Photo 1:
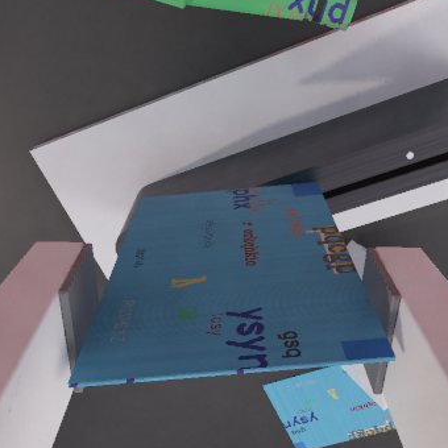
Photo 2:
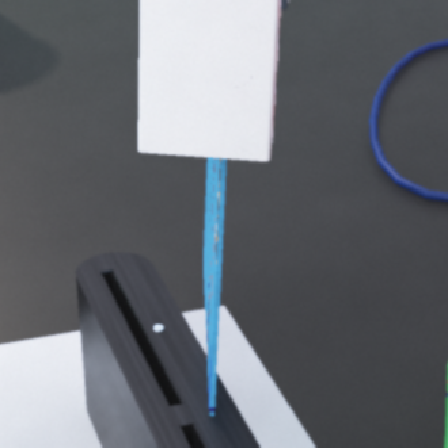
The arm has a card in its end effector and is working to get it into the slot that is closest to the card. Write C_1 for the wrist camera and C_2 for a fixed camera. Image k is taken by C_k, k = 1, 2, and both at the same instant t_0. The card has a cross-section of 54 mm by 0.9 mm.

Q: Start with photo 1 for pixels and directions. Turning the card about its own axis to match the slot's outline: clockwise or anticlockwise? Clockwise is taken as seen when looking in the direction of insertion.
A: Anticlockwise
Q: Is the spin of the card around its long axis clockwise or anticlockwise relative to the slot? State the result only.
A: Clockwise
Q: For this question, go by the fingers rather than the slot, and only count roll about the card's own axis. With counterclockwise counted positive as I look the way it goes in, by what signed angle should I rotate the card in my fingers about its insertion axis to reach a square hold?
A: -7°
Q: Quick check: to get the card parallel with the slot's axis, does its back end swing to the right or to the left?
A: Left
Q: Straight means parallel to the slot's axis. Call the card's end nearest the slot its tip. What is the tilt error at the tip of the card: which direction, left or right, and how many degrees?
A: Left, 2°
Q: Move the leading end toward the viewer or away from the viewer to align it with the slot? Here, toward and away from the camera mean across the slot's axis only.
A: Away
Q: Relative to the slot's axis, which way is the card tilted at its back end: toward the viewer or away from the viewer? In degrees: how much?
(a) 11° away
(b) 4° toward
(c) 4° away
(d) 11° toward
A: b
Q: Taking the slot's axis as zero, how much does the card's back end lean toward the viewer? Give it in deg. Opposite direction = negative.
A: 4
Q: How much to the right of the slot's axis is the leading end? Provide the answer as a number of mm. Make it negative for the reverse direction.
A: 1.3
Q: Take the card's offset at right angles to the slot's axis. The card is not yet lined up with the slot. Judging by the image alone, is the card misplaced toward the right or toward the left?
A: Toward the right
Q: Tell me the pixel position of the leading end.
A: (228, 191)
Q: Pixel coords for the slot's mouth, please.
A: (220, 230)
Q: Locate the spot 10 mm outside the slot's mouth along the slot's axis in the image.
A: (218, 245)
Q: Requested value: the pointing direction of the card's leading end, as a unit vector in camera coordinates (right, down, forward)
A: [-0.02, -0.48, 0.88]
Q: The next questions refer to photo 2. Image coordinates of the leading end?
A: (208, 334)
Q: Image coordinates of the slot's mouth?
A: (138, 332)
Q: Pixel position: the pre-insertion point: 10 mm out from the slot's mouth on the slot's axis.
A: (136, 290)
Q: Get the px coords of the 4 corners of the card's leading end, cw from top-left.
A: (203, 267), (207, 267), (214, 412), (209, 411)
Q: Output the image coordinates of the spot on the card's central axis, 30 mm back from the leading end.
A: (213, 206)
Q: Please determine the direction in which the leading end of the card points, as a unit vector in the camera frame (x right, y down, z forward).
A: [0.00, 0.89, 0.45]
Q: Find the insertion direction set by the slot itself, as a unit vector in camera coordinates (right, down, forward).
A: [0.07, 0.92, 0.40]
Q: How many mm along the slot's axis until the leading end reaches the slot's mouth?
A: 1.7 mm
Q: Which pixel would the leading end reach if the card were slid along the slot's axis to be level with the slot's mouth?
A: (208, 341)
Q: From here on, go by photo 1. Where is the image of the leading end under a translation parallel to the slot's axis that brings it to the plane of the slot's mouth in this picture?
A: (229, 188)
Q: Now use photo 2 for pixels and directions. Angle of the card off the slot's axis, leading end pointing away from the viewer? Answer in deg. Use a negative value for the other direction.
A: 3
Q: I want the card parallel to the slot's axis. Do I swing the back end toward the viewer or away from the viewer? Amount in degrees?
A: Away, 3°
